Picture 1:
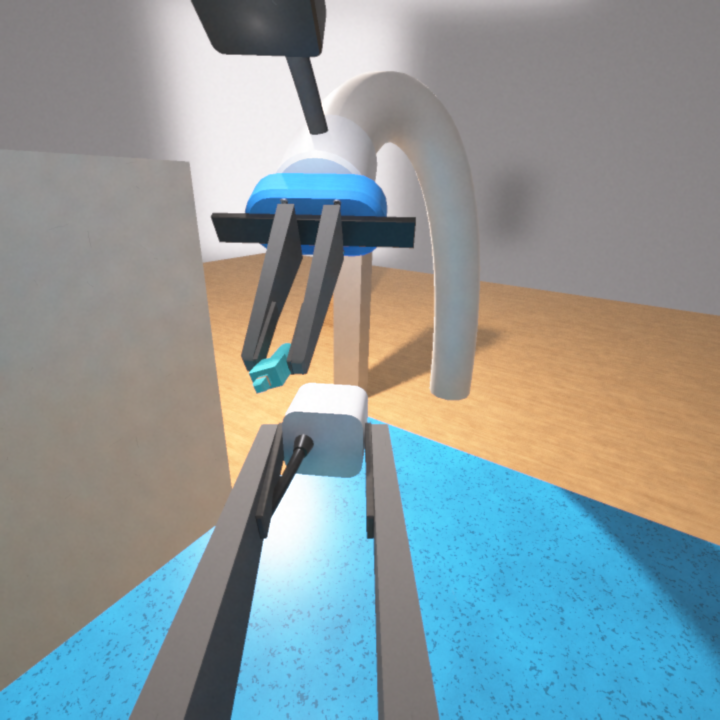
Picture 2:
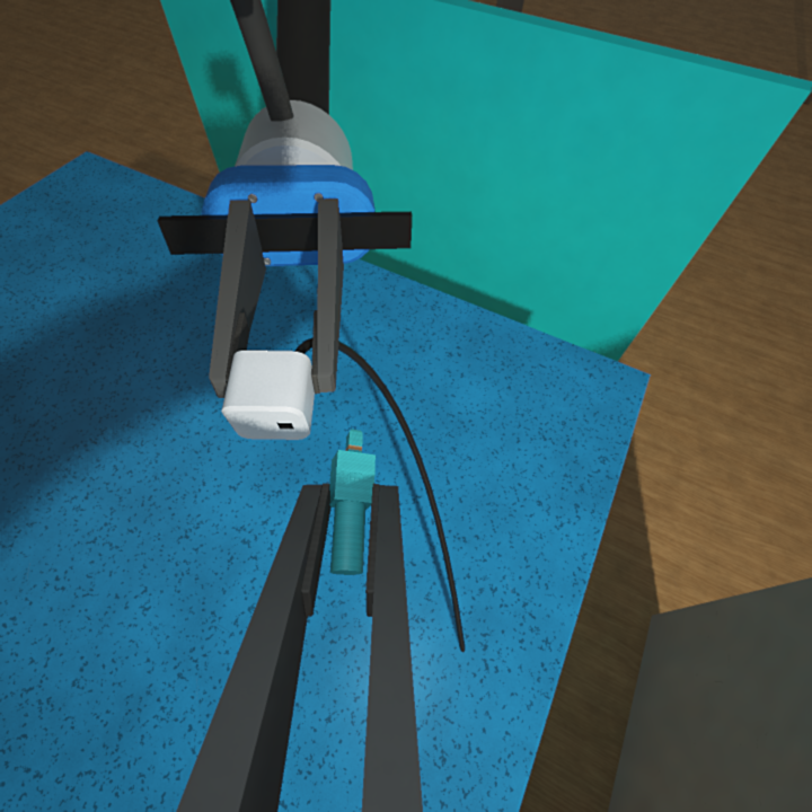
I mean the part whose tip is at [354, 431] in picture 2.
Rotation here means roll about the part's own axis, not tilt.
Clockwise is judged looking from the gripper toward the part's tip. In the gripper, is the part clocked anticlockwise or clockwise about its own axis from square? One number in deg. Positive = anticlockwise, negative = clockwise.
-19
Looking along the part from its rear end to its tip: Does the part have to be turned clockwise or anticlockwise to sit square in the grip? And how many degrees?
Anticlockwise, 19°
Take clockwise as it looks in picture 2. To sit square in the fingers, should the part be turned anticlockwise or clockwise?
Anticlockwise
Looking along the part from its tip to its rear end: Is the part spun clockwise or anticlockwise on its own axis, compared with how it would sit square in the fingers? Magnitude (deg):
Anticlockwise, 19°
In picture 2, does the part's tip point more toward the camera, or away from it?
Away
